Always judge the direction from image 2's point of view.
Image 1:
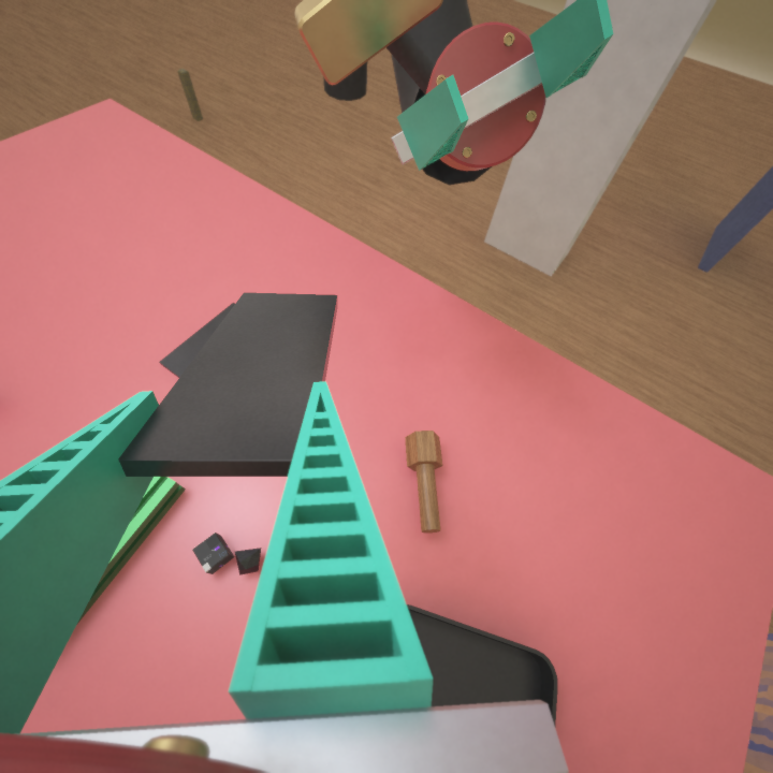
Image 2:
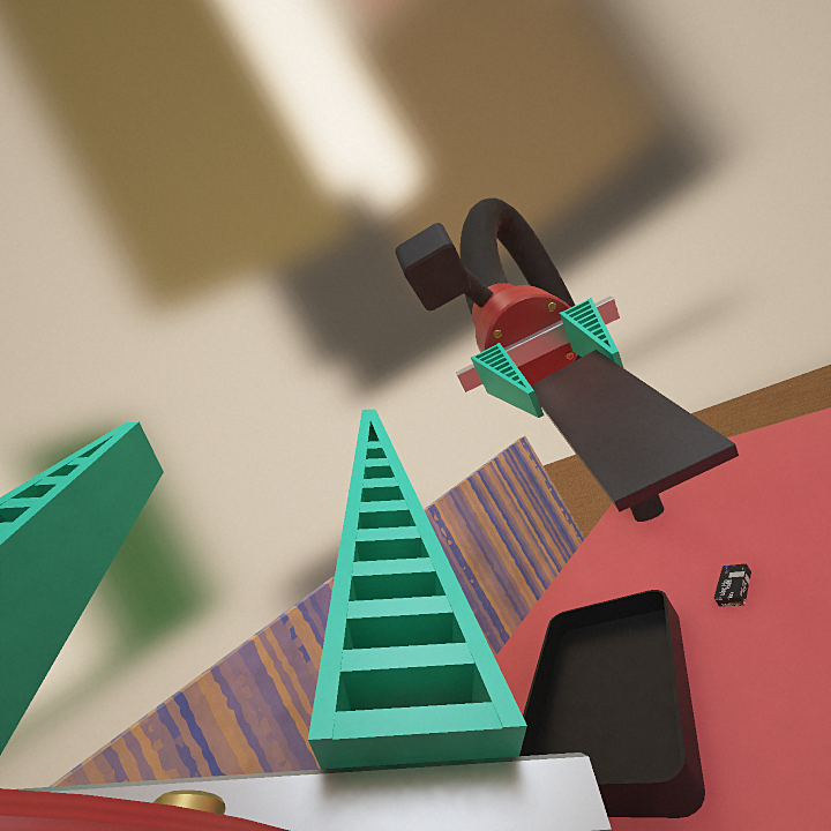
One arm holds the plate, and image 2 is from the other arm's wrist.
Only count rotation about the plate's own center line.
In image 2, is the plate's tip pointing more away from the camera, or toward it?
toward
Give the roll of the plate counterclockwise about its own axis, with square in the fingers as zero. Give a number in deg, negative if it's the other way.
4.6
